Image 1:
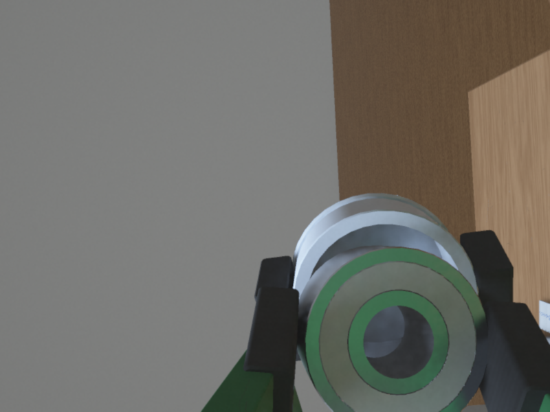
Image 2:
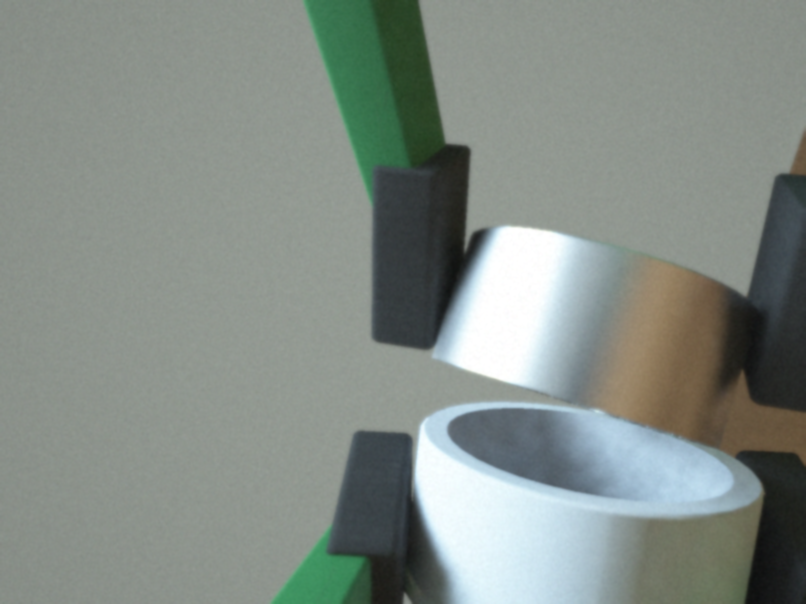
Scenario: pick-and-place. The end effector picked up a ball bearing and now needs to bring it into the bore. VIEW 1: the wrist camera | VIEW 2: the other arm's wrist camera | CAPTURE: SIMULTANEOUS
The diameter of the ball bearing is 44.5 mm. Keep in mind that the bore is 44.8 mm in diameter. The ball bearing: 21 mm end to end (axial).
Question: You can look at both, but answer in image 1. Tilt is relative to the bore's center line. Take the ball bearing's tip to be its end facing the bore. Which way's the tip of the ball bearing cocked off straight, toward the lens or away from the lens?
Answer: Away
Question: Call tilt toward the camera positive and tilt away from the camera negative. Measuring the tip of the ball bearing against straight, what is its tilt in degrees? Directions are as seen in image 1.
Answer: -9°
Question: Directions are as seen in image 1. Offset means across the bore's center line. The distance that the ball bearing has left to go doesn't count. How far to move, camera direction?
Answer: 3 mm toward the camera.
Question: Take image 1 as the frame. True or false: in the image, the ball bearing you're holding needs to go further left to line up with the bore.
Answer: False
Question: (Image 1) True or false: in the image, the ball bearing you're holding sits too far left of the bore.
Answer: True
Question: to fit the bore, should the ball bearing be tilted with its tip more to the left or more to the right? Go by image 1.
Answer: right
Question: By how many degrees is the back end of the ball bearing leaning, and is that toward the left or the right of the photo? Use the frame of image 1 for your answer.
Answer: 12°, toward the right.
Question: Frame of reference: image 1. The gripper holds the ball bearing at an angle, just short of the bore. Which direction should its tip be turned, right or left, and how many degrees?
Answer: Right, 12 degrees
